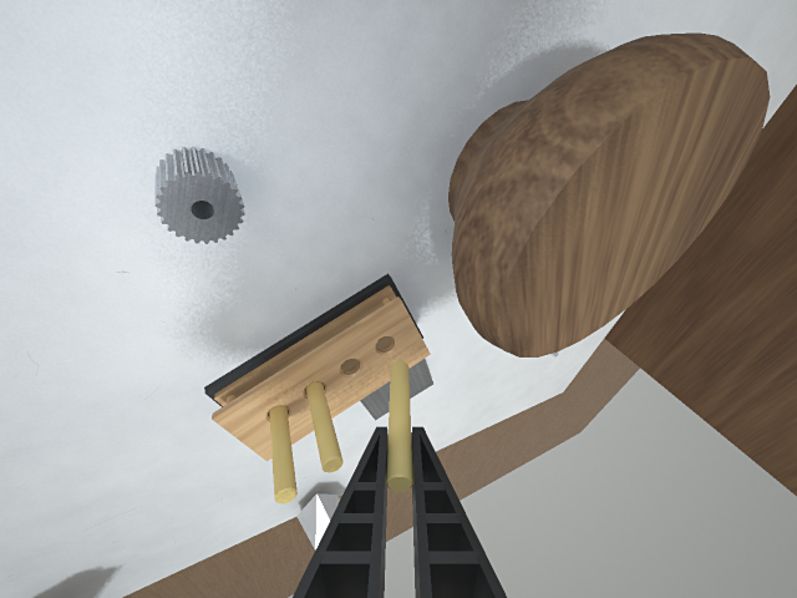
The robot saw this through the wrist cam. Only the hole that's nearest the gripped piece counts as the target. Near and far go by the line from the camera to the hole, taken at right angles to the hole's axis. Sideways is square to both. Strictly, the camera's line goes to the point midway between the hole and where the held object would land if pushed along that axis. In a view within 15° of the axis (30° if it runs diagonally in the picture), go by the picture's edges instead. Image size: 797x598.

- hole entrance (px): [386, 345]
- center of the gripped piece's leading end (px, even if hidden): [399, 367]
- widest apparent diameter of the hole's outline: 19 px
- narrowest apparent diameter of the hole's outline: 15 px
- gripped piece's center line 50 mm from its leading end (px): [399, 466]
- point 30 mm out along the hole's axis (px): [409, 384]
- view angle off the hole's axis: 39°
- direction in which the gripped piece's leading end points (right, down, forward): [0.00, -0.45, 0.90]
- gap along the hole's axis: 18.0 mm
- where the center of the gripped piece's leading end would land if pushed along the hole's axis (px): [386, 345]
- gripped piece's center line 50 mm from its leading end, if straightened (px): [454, 458]

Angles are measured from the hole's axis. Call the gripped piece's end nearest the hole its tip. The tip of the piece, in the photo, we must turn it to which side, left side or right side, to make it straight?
left

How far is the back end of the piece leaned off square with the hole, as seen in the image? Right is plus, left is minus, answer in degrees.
-19°

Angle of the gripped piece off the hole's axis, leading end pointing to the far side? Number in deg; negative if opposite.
10

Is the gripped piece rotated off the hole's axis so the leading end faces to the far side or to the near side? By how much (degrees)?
far side, 10°
